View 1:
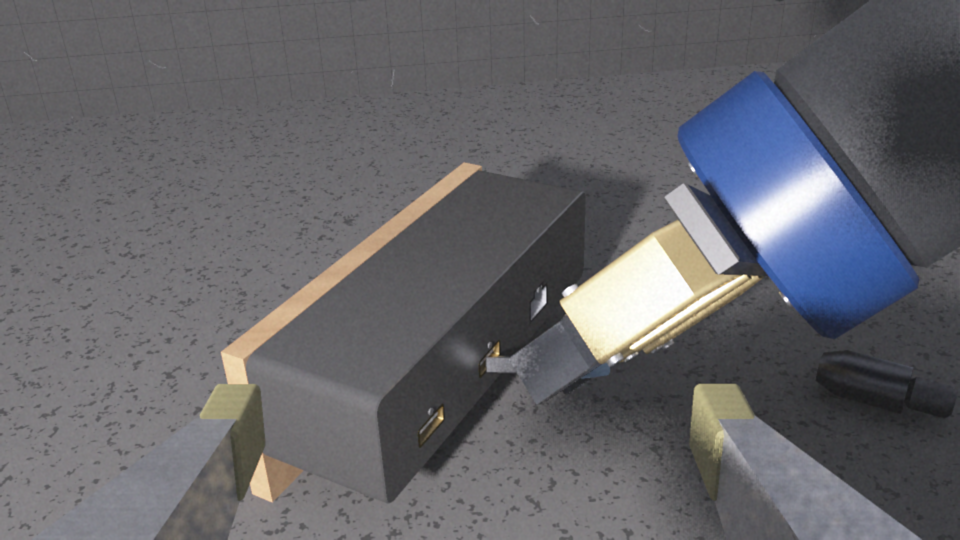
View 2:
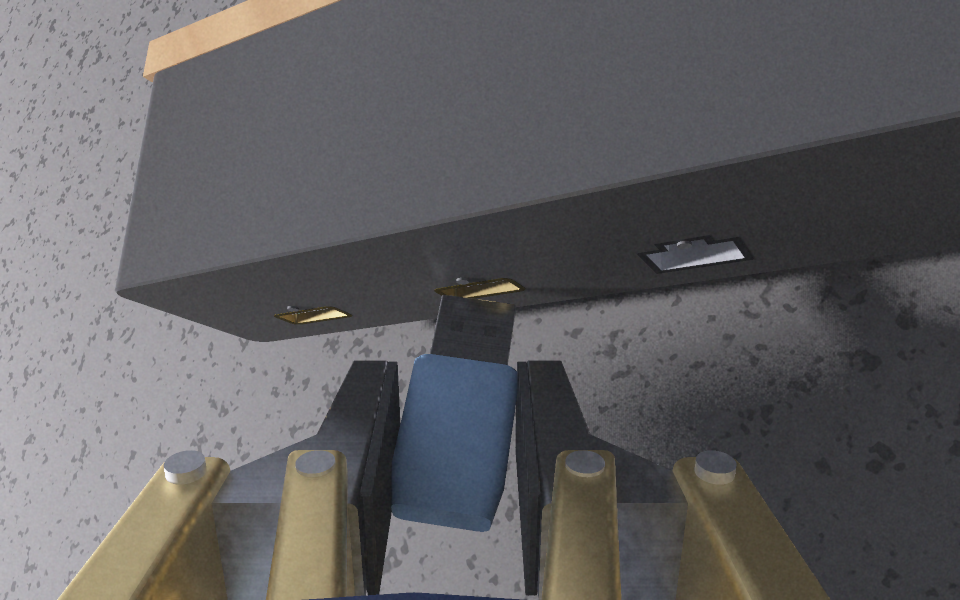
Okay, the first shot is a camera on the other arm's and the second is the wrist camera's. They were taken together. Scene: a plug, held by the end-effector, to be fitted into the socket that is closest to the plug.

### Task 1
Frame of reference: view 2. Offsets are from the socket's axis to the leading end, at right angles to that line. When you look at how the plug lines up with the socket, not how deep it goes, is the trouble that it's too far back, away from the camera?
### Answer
Yes
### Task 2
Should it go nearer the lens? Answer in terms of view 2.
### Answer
Yes
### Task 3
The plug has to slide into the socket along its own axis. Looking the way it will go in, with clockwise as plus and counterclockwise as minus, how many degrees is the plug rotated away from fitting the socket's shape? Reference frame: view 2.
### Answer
+30°
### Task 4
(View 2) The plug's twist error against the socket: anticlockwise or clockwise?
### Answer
The twist error is clockwise.
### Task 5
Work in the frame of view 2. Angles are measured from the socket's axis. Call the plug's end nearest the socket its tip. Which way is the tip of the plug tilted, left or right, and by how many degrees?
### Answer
Right, 7 degrees
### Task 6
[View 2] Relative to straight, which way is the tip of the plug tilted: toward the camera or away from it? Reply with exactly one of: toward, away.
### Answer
away
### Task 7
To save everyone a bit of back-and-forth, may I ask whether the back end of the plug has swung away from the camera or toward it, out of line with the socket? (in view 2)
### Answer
Toward
